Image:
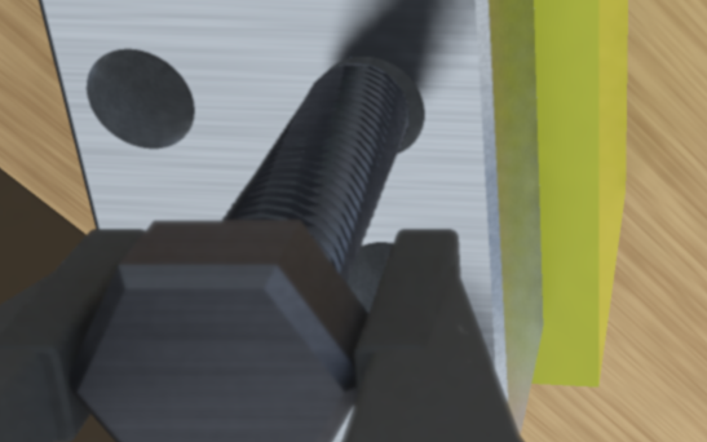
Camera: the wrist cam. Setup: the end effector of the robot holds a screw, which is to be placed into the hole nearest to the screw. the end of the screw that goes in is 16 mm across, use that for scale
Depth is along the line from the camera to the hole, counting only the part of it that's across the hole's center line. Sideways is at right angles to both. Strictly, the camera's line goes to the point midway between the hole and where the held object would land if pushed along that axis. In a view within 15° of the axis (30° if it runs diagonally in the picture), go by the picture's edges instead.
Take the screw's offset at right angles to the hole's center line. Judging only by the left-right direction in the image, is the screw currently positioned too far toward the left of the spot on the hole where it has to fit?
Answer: Yes
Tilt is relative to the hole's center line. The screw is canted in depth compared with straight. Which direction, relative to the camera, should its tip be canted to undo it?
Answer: Toward the camera
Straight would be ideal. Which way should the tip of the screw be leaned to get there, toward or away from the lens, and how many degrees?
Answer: Toward the lens, 9°
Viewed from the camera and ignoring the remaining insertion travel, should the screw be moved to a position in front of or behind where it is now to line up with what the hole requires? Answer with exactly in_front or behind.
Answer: behind
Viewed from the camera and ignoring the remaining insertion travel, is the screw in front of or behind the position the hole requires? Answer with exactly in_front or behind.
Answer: in_front
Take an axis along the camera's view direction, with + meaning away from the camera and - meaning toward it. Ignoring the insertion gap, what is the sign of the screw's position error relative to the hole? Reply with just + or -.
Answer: -
